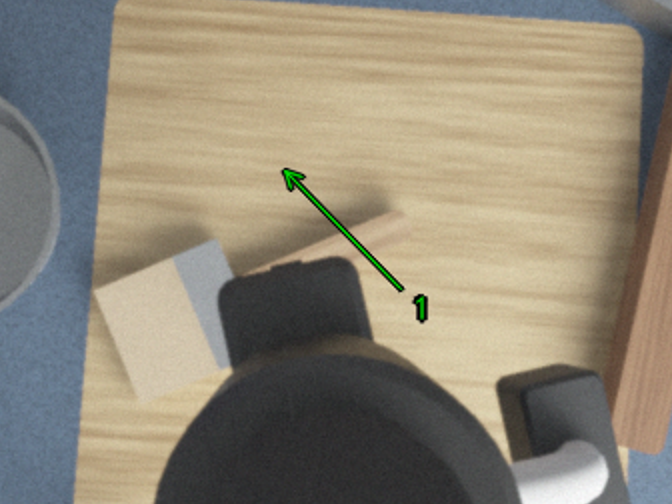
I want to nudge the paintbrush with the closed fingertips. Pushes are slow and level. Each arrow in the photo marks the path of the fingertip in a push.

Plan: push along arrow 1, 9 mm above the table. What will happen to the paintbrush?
It slides, and turns counterclockwise by about 40° (seen from above).
